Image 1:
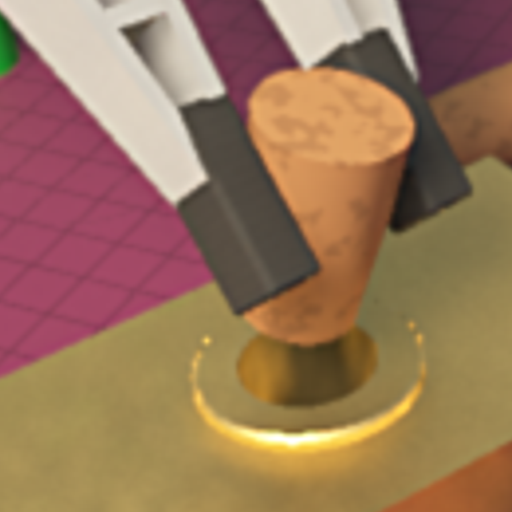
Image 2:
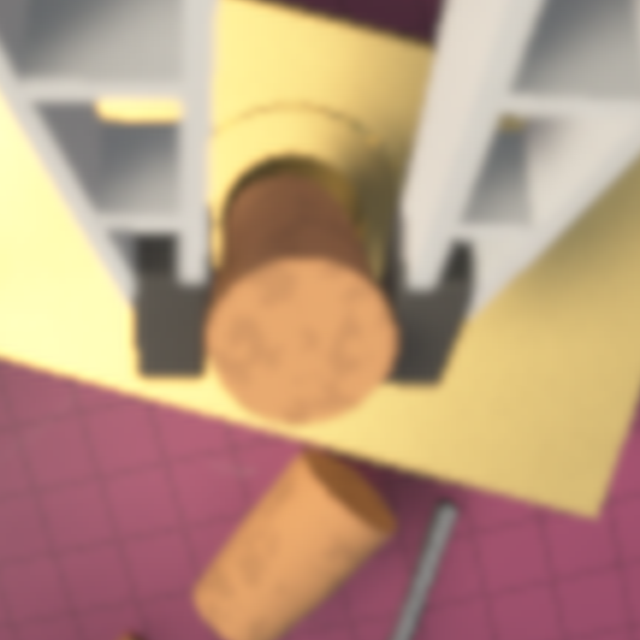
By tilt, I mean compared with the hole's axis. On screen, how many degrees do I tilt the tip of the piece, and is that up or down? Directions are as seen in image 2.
12.8°, down

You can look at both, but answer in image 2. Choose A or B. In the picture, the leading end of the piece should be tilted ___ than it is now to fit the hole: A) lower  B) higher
A

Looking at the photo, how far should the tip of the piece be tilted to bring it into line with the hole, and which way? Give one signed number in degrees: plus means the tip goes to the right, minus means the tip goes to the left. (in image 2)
7.2°

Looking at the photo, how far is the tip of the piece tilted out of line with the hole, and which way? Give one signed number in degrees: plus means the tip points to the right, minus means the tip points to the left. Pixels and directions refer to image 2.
-7.2°
